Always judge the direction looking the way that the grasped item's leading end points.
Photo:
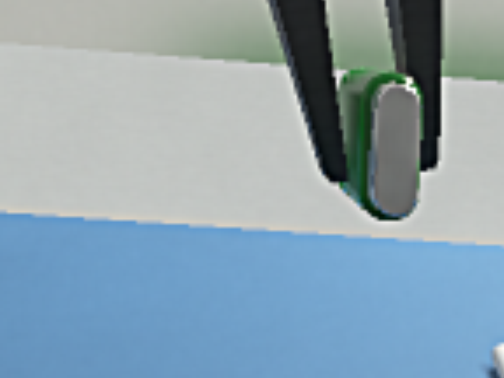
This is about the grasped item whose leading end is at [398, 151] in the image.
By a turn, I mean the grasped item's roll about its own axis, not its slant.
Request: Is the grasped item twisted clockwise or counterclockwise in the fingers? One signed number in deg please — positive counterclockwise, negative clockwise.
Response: 10
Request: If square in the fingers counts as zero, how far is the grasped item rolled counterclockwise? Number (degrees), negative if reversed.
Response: 10
